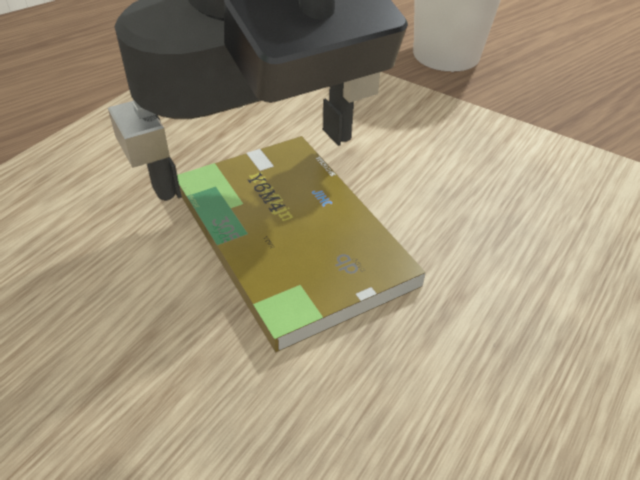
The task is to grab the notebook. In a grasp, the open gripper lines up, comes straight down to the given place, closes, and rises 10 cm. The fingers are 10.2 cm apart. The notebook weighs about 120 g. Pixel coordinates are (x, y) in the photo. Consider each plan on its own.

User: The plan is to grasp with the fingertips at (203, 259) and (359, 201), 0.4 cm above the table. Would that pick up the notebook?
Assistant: Yes.

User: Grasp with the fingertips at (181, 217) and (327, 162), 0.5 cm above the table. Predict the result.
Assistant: It's held firmly, and lifts cleanly.

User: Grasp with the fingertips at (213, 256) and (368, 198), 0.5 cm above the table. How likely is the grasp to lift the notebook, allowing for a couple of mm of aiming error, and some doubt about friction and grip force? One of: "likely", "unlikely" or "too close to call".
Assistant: likely

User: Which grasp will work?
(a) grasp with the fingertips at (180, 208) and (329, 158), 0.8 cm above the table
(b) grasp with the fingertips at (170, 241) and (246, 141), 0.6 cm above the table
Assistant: (a)

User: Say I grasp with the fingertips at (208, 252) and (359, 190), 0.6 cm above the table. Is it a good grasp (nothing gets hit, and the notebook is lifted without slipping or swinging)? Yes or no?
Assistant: Yes

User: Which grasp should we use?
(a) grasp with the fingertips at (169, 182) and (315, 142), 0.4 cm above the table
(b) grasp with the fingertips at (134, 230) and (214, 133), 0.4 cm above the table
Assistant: (a)
